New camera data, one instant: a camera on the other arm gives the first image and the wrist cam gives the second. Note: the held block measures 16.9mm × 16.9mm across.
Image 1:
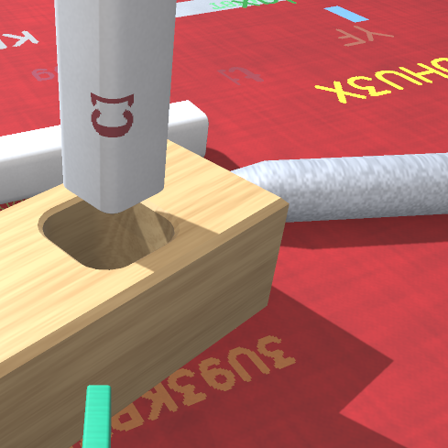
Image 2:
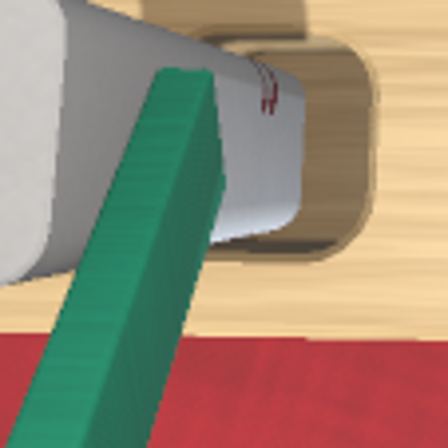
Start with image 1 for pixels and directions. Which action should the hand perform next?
It's lined up and straight, so slide it straight in.
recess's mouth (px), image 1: [108, 224]
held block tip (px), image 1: [113, 186]
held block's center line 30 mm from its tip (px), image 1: [114, 44]
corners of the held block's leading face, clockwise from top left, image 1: [57, 184], [116, 157], [170, 188], [110, 218]
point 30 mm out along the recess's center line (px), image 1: [108, 93]
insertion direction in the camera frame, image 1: [-0.01, 0.77, 0.64]
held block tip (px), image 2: [225, 148]
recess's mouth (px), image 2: [261, 141]
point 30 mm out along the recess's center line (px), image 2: [200, 135]
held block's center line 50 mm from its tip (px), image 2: [84, 140]
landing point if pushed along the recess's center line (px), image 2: [241, 149]
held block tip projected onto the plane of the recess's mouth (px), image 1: [113, 218]
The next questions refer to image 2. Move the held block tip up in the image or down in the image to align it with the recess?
up
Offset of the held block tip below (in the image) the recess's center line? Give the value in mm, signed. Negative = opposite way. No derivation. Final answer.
+1
